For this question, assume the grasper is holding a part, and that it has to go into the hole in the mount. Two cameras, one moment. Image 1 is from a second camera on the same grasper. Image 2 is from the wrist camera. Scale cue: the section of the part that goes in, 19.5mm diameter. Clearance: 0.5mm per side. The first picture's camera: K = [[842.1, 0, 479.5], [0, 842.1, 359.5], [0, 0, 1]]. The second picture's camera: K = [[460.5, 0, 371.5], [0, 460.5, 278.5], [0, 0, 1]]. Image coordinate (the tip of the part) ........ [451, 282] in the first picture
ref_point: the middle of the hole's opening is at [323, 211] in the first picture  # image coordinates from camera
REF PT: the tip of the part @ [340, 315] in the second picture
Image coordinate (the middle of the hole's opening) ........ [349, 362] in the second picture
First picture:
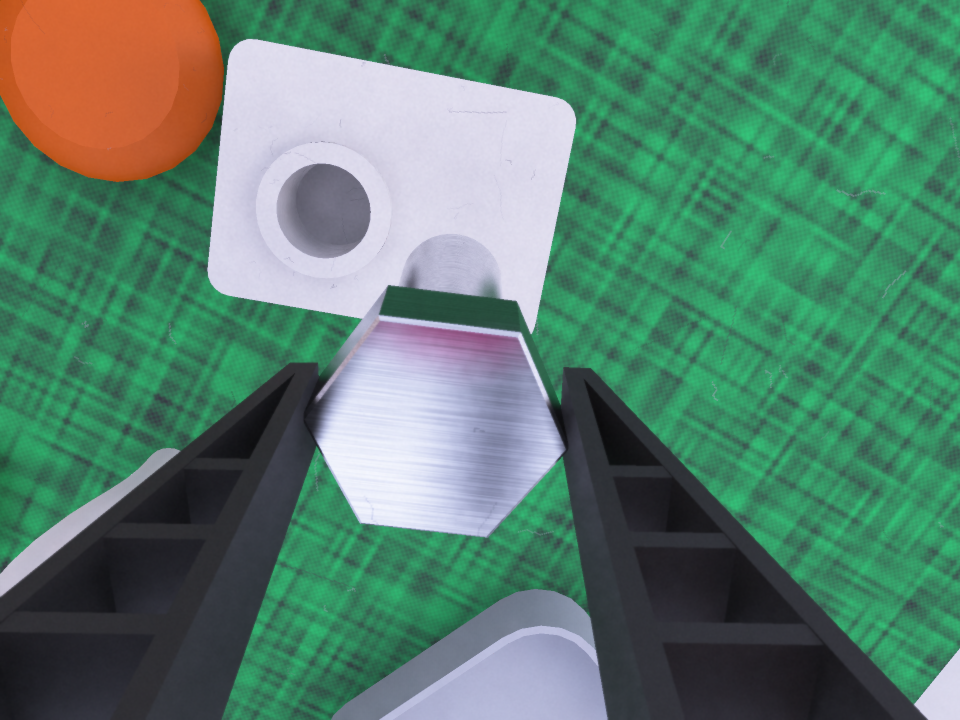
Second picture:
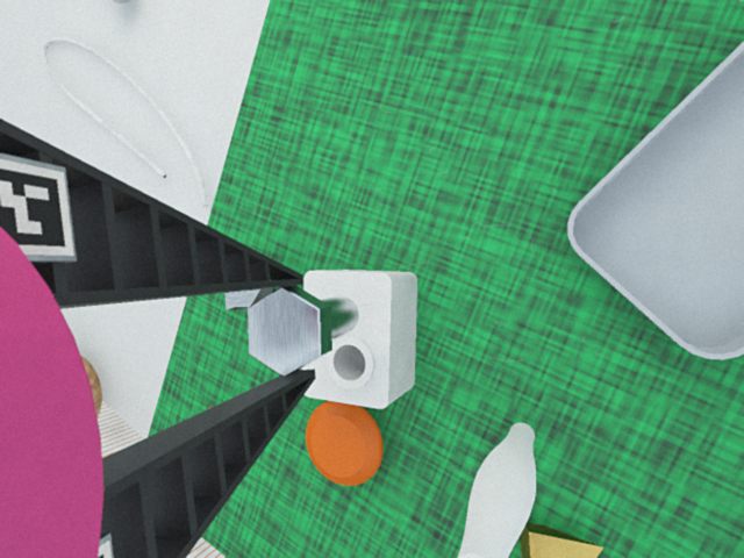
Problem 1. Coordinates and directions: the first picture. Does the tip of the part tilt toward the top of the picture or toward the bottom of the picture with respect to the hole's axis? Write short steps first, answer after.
Tip at [451, 282]
50 mm back along its center line: [440, 392]
If it were straight, that would be at [446, 346]
The difference has a component of 46.2 px toward the bottom of the picture
At about 6.92 px/mm, that's 46.2 / 6.92 = 6.7 mm
Its tail end leans asin(6.7 / 50) = 8° that way, so its tip points toward the top of the picture
Final answer: Up

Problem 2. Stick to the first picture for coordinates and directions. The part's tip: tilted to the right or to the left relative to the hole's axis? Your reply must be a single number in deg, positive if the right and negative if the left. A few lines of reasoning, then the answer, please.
Tip at [451, 282]
50 mm back along its center line: [440, 392]
If it were straight, that would be at [446, 346]
The difference has a component of 6.9 px to the left
At about 7.2 px/mm, that's 6.9 / 7.2 = 1.0 mm
Its tail end leans asin(1.0 / 50) = 1° that way, so its tip points to the right
Final answer: 1

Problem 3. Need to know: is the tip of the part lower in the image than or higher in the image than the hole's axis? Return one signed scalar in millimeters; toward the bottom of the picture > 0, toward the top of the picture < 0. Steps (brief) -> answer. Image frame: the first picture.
Tip at [451, 282], hole at [323, 211]
Gap along the axis ≈ 23.4 mm
Pushed straight in, it lands at [452, 264]
Its miss has a component of 52.9 px toward the bottom of the picture
Scale that way ≈ 4.57 px/mm
Offset = 52.9 / 4.57 = 11.6 mm
Final answer: 11.6

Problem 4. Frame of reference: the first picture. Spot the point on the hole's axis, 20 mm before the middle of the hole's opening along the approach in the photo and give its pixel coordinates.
[307, 221]

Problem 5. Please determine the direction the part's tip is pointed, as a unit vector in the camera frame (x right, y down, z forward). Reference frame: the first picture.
[0.00, -0.39, 0.92]

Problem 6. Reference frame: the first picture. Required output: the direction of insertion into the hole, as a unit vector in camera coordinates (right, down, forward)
[-0.02, -0.26, 0.96]

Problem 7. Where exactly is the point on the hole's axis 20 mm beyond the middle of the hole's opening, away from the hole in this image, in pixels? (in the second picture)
[331, 370]

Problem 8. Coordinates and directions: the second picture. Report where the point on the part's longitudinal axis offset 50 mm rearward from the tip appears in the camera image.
[297, 327]

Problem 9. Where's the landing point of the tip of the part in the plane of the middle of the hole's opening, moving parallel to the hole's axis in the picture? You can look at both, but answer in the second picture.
[360, 310]
